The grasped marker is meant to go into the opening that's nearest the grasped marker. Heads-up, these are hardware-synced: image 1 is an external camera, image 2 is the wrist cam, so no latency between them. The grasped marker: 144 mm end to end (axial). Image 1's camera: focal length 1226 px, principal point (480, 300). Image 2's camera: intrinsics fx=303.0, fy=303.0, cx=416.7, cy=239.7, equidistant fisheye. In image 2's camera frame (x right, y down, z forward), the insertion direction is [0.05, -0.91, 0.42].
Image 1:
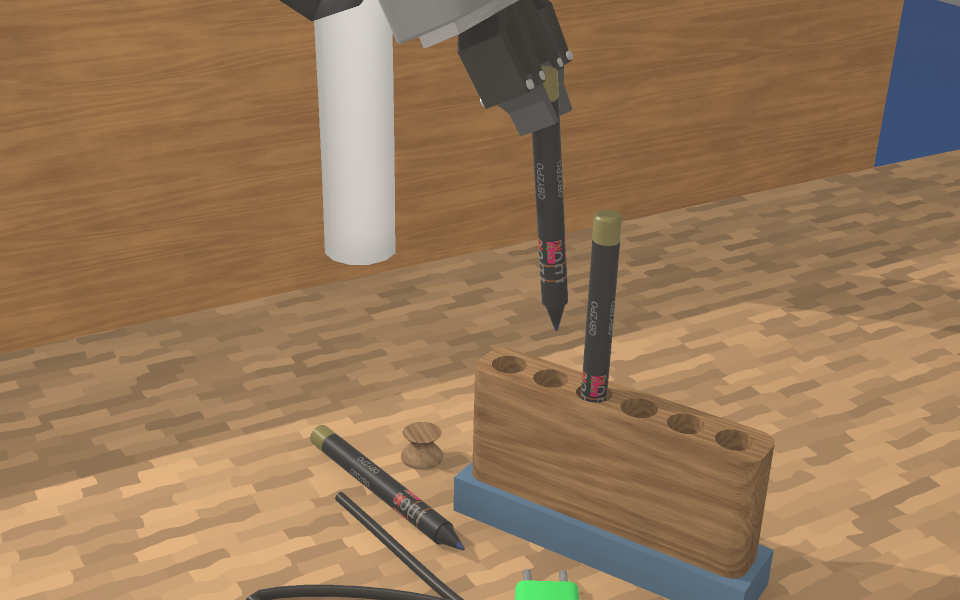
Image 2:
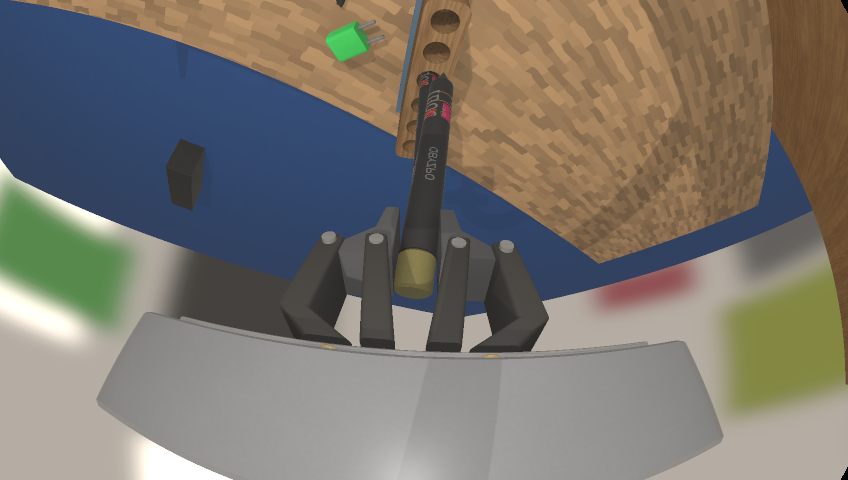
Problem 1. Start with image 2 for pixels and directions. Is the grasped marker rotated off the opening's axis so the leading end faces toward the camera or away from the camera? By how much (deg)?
Away, 5°

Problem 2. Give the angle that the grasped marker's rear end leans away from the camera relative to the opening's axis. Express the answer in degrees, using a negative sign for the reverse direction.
-5

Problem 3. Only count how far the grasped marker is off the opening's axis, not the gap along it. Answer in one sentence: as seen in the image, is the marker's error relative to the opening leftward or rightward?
Its error is rightward.

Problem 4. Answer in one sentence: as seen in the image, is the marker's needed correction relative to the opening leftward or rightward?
Its needed correction is leftward.
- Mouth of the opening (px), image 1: (550, 378)
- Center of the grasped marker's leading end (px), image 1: (556, 330)
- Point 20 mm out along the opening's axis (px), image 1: (552, 345)
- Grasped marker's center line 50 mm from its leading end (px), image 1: (552, 246)
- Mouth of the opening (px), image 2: (436, 53)
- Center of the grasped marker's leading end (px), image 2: (443, 73)
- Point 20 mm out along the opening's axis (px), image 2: (436, 67)
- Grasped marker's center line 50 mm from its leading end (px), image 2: (437, 119)
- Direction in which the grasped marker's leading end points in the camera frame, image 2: [0.13, -0.87, 0.48]
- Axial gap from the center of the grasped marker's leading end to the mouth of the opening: 27.1 mm
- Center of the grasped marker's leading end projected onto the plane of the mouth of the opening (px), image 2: (443, 53)
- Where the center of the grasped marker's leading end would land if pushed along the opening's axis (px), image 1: (553, 374)

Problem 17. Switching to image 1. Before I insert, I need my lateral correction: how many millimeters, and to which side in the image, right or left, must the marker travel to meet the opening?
1.4 mm, left

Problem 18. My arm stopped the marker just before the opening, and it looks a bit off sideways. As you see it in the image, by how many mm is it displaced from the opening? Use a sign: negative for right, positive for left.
-1.4 mm
